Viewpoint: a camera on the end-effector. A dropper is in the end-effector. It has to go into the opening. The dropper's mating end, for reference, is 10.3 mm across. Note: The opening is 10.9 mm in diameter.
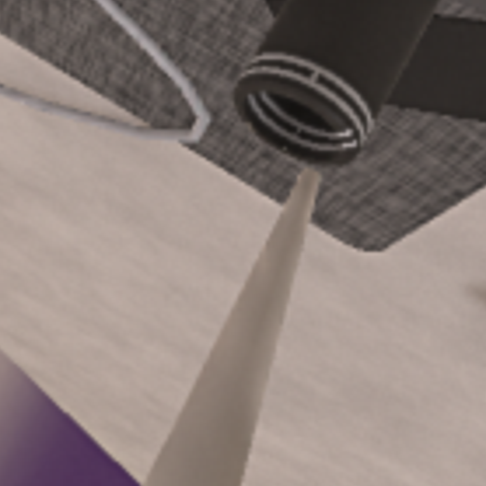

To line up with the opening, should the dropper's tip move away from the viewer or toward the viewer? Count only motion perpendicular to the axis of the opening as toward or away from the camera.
toward

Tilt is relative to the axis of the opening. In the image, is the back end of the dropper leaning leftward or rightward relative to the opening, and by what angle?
Rightward, 7°

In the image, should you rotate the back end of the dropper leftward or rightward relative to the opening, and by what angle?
Leftward, 7°

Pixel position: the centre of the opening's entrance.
x=292, y=127

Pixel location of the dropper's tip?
x=311, y=173

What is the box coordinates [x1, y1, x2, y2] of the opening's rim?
[243, 92, 342, 160]

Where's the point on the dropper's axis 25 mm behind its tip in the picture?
x=227, y=396

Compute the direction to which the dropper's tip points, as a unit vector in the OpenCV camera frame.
[0.36, -0.87, 0.34]

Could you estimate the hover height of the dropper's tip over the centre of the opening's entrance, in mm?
0 mm

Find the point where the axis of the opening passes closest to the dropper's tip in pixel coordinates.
x=290, y=130

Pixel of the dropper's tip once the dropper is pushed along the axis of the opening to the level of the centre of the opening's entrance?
x=313, y=170

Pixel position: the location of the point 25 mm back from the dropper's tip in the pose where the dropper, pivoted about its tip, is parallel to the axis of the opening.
x=196, y=382

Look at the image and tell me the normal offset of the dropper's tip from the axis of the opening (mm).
8 mm
